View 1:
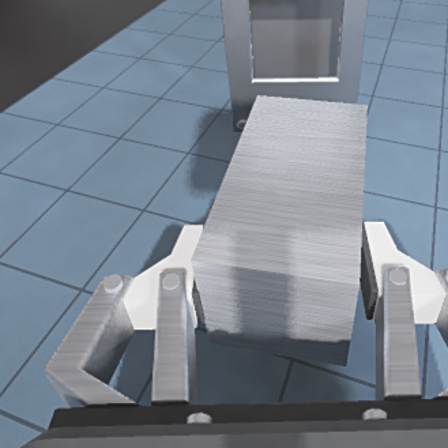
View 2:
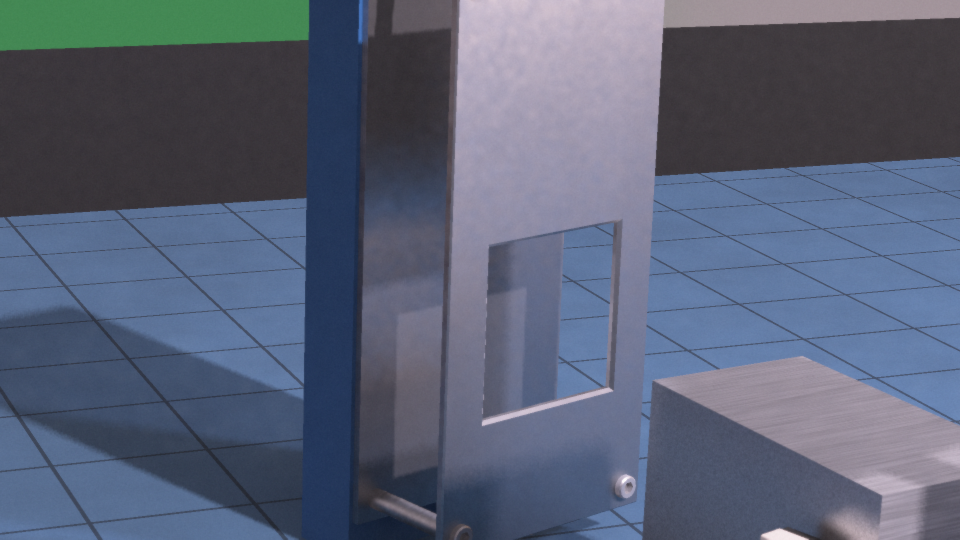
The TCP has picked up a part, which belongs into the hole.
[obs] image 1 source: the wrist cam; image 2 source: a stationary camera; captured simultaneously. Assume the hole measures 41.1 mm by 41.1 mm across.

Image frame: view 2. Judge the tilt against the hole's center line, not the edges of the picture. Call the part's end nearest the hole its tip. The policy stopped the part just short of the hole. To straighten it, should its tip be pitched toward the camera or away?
Its tip should be pitched toward the camera.

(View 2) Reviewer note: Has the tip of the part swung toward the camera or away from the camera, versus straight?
The tip has swung 10° away from the camera.

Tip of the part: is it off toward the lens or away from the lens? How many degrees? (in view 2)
Away from the lens, 10°

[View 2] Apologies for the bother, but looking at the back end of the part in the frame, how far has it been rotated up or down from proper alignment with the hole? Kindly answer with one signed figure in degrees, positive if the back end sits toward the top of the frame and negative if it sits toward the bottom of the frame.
-5°

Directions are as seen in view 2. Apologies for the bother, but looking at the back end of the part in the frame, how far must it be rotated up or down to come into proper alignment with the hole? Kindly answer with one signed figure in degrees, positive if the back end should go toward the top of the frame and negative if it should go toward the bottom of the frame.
+5°

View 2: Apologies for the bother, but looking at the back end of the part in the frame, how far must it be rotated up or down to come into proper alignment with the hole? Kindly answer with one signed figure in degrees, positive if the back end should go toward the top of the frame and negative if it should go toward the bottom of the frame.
+5°

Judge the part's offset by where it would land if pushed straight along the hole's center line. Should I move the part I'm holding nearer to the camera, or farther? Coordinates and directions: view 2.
I should move it nearer.

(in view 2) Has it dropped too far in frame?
Yes

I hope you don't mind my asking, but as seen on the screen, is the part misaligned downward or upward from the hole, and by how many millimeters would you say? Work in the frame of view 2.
Downward, 16 mm

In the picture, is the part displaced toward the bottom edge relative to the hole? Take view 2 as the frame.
Yes
